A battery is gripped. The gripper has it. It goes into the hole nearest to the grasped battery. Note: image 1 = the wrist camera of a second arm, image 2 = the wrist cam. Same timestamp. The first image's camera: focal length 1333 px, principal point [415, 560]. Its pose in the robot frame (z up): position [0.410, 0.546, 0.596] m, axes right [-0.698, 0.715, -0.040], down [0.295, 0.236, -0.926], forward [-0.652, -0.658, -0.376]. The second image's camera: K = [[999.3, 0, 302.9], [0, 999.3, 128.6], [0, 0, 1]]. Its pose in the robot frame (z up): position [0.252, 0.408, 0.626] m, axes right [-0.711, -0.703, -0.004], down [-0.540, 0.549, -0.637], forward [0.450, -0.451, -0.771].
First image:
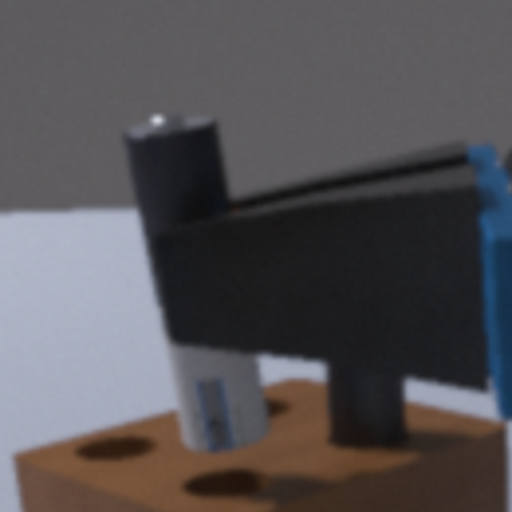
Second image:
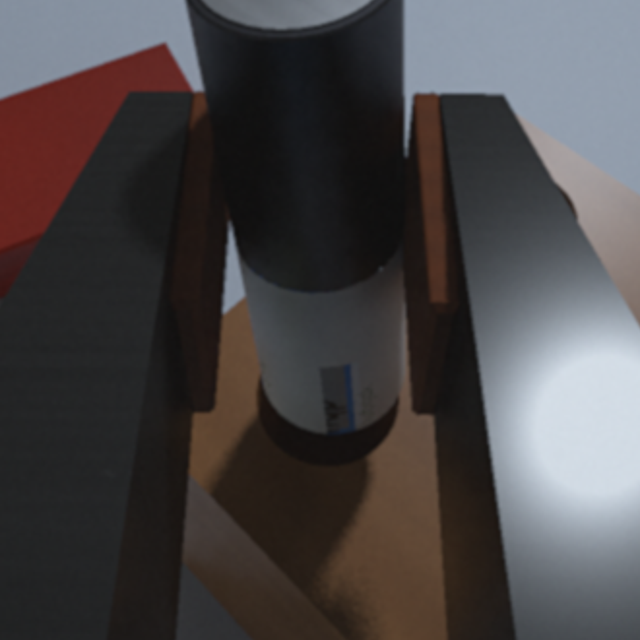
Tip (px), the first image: [228, 437]
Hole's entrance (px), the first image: [227, 483]
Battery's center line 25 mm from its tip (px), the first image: [200, 289]
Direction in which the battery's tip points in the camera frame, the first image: [0.11, 0.89, 0.44]
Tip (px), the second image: [333, 368]
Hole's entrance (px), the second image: [327, 396]
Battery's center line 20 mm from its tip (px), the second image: [321, 247]
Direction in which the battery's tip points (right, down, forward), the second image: [0.07, 0.69, 0.72]
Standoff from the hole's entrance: 7.9 mm
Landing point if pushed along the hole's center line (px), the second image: [332, 402]
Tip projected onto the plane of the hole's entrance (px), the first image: [232, 482]
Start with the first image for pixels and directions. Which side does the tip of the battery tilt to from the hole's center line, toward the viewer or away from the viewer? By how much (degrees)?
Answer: 3.4 degrees away
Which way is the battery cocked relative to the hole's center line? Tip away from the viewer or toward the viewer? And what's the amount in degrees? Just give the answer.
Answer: 3.4 degrees away
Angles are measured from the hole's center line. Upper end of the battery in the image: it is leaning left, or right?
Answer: left
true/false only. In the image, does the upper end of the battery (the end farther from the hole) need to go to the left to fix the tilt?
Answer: false
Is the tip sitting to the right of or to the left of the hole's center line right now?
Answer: Right
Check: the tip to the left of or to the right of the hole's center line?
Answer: Right
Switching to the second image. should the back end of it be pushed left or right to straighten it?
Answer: right
